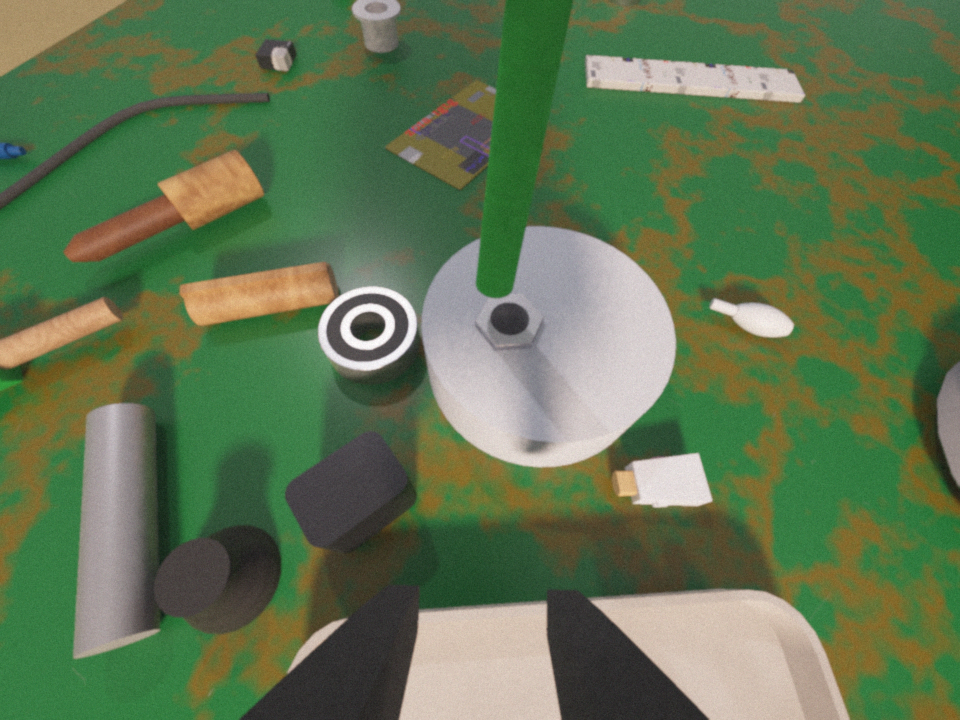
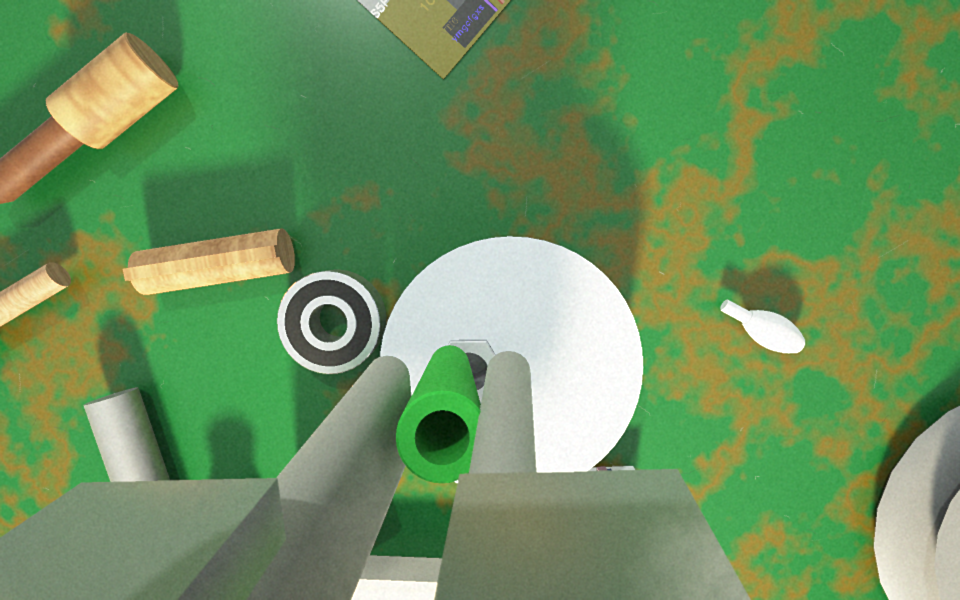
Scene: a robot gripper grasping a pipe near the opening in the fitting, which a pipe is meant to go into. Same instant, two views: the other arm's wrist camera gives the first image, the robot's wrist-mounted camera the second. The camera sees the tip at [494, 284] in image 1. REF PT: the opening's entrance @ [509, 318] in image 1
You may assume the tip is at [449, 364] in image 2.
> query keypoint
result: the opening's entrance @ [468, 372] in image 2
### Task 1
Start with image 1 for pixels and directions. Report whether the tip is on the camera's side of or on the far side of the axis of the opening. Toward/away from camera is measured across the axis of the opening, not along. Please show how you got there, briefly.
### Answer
Image 1: tip at [494, 284], opening at [509, 318]
Image 2: tip at [449, 364], opening at [468, 372]
Let g be the gap along the axis, d the offset away from image 1's camera, and s the offset to the right in image 1
s ≈ -6.6 mm
In image 1 it looks 10.0 mm out along the axis: 0.56 g + 0.83 d + 0.03 s = 10.0
In image 2 it looks -1.3 mm out along the axis: 0.23 g - 0.97 d + 0.05 s = -1.3
Solving: g = 12.4 mm, d = 3.9 mm
=> far side
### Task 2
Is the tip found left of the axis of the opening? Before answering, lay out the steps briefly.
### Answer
Tip at [494, 284], opening at [509, 318]
Gap along the axis ≈ 12.3 mm
Pushed straight in, it lands at [492, 306]
Its miss has a component of 18.9 px left
Scale that way ≈ 2.88 px/mm
Offset = 18.9 / 2.88 = 6.6 mm
=> yes
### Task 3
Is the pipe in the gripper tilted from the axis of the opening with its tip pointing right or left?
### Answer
left
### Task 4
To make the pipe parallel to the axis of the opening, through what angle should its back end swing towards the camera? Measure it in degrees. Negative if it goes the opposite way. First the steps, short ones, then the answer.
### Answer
Tip at [494, 284]
50 mm back along its center line: [519, 125]
If it were straight, that would be at [508, 141]
The difference has a component of 19.7 px away from the camera
At about 2.83 px/mm, that's 19.7 / 2.83 = 7.0 mm
Its back end leans asin(7.0 / 50) = 8° that way, so its tip points towards the camera
=> +8
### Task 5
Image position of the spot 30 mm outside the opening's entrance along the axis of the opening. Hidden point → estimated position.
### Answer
[519, 259]
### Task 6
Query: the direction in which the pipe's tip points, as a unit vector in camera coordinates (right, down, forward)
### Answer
[-0.09, 0.58, 0.81]
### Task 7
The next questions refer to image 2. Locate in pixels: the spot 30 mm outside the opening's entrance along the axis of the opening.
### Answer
[464, 397]
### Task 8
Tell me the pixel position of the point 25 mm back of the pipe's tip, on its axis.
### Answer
[448, 373]
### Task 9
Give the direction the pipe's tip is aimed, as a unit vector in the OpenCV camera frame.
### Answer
[-0.04, 0.02, 1.00]
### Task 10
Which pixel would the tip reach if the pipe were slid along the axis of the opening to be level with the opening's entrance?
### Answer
[452, 356]
